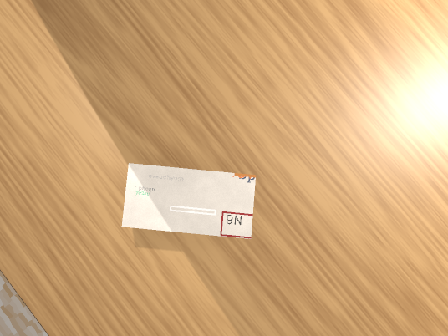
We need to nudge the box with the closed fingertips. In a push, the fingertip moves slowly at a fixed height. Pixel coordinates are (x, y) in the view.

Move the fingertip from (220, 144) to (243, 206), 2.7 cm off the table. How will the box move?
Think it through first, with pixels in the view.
In the view, it goes mostly down.
The center of mass is at (189, 199).
The push's line passes right of the center of mass.
Pushing down, right of the center of mass, turns it clockwise.
Answer: It slides, and turns clockwise by about 30° (seen from above).
